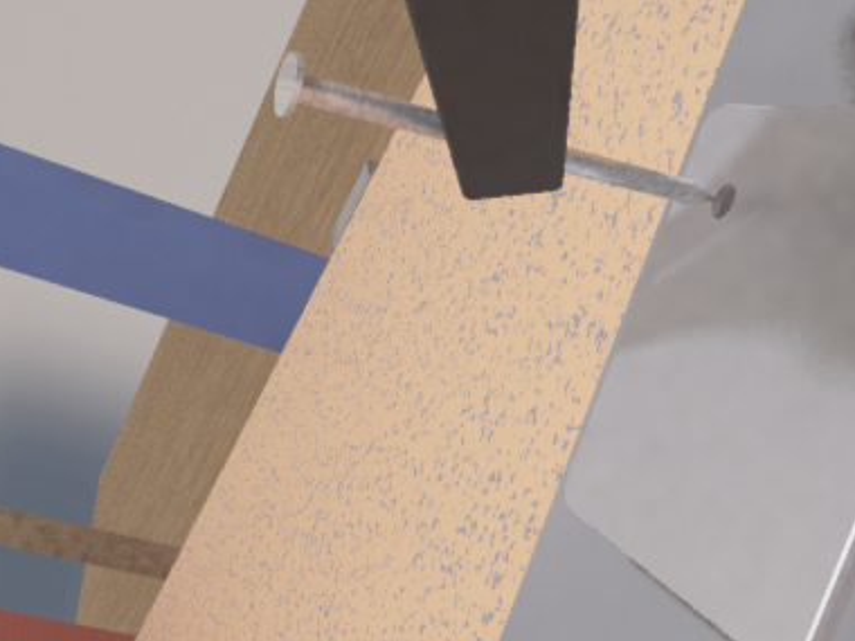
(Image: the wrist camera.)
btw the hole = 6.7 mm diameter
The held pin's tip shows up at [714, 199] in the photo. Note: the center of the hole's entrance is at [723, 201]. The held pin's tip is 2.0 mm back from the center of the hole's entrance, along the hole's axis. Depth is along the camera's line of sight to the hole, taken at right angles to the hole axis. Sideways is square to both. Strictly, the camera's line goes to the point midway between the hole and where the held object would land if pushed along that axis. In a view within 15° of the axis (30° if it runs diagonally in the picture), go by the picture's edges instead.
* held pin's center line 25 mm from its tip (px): [599, 168]
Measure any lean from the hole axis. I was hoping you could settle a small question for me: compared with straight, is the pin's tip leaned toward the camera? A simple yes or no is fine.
No
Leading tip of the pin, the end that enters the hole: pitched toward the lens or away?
Away
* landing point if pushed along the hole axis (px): [723, 203]
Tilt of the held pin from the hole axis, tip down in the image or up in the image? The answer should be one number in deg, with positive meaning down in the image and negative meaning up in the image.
-7
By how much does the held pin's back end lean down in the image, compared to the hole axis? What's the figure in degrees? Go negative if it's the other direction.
7
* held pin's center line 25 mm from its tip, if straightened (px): [597, 148]
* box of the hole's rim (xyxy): [711, 183, 735, 218]
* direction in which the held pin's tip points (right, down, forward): [0.86, 0.13, 0.49]
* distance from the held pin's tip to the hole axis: 0.5 mm
